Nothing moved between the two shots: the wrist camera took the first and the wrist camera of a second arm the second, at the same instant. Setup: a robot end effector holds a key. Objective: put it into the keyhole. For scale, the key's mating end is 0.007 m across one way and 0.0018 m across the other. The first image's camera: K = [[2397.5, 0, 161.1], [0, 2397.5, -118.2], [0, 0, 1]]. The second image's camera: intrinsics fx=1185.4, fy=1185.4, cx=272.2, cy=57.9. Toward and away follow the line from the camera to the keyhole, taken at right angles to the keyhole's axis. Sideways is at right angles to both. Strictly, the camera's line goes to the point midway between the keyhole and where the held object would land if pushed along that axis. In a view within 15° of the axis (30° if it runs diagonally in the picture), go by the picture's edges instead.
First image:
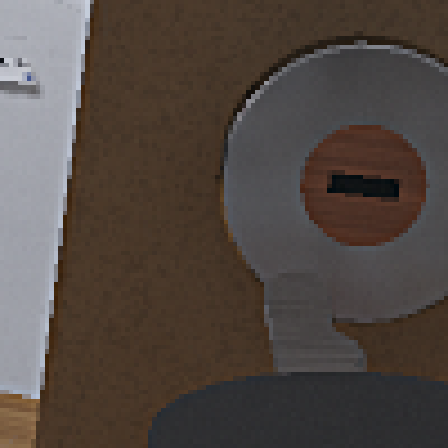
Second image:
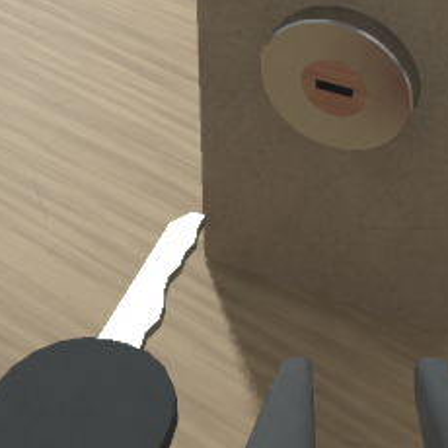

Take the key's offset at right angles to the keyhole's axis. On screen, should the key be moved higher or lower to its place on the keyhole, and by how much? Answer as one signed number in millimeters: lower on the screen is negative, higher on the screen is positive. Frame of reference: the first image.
-2.2 mm

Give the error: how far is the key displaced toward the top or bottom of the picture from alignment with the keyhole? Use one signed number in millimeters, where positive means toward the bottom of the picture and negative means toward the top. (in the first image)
-2.2 mm

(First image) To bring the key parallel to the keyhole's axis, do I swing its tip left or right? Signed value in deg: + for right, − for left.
+1

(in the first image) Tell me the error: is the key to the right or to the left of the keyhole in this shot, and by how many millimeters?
To the left, 8.3 millimeters

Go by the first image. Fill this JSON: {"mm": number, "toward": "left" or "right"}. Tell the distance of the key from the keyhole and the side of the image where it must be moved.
{"mm": 8.3, "toward": "right"}

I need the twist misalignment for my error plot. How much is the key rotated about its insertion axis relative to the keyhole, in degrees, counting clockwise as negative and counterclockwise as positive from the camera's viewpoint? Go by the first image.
8°
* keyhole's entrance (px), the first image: (363, 186)
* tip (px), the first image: (302, 280)
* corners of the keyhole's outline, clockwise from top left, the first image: (330, 171), (400, 180), (397, 200), (327, 191)
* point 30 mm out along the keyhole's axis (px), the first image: (388, 271)
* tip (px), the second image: (199, 217)
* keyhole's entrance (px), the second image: (334, 88)
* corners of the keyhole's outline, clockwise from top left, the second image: (315, 78), (353, 88), (352, 97), (315, 87)
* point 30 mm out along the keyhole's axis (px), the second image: (272, 196)
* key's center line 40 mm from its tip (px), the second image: (78, 418)
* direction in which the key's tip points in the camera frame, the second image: [0.36, -0.58, 0.73]
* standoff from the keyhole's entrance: 40.2 mm
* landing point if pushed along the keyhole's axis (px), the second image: (290, 71)
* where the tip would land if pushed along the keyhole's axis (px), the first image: (283, 164)

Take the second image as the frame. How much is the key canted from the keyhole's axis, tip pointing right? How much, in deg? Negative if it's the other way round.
-1
